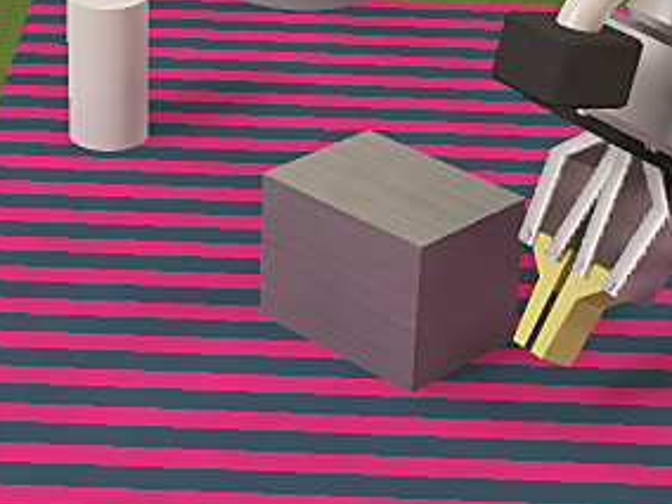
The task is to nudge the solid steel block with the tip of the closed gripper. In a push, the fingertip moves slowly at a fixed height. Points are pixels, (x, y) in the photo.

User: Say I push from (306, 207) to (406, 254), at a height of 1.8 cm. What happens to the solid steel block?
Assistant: It slides, and turns clockwise by about 45° (seen from above).
